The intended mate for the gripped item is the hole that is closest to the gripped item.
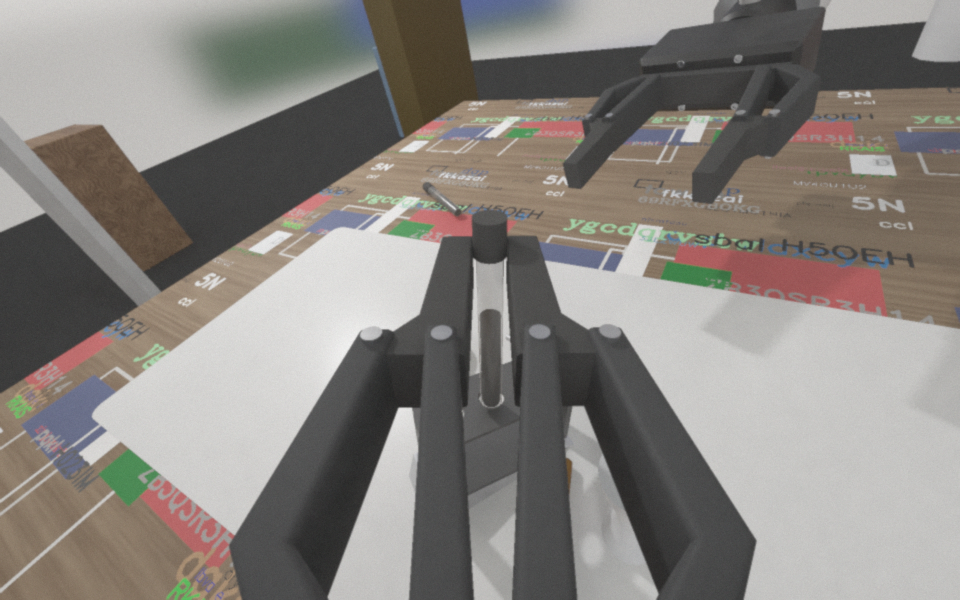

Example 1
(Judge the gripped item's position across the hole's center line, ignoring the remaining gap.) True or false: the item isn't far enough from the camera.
True
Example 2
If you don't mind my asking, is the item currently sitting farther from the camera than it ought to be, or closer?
closer
